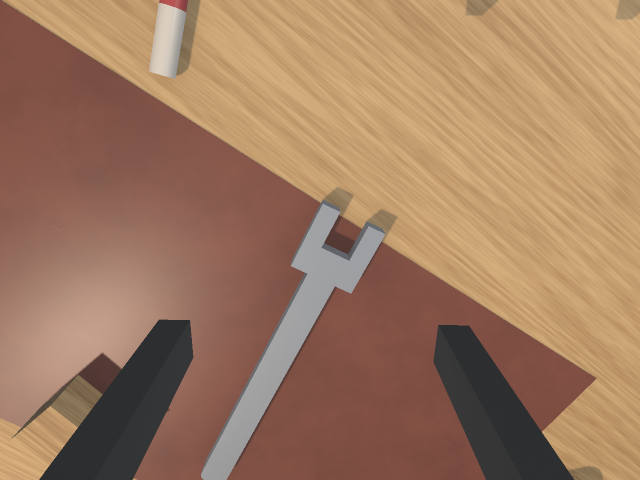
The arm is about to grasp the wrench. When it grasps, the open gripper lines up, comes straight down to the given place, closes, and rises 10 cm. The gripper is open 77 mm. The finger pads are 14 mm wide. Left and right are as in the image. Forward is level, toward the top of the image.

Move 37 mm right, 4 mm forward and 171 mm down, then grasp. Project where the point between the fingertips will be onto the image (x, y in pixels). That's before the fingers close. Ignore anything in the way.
(368, 204)

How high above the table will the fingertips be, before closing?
8 mm

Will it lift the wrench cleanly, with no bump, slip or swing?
No

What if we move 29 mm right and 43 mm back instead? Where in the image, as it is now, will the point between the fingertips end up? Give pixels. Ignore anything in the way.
(398, 447)

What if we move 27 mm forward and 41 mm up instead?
(311, 334)
